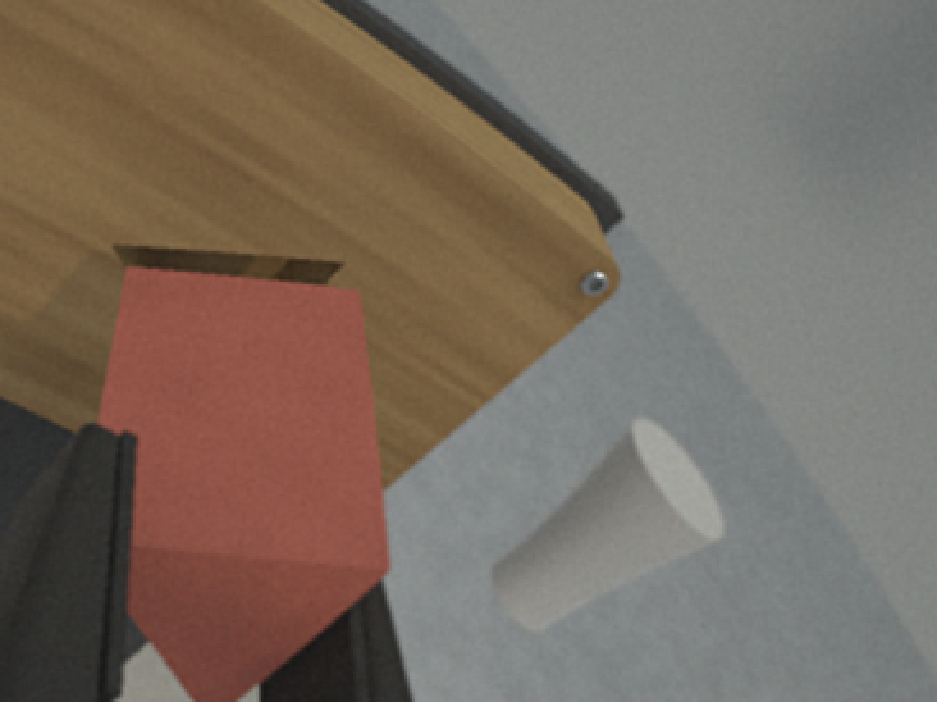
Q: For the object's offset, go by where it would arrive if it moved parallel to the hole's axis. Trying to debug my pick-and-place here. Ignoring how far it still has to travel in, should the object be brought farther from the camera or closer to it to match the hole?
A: Farther
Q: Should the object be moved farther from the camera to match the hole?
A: Yes
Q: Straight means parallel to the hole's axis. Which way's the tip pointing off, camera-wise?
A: Away from the camera.
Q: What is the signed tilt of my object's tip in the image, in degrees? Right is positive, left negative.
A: 2.5°
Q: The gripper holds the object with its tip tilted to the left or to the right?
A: The tip is tilted to the right.
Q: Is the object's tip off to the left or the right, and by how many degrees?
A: The right, 2.5°
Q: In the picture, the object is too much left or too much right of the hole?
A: Too much right
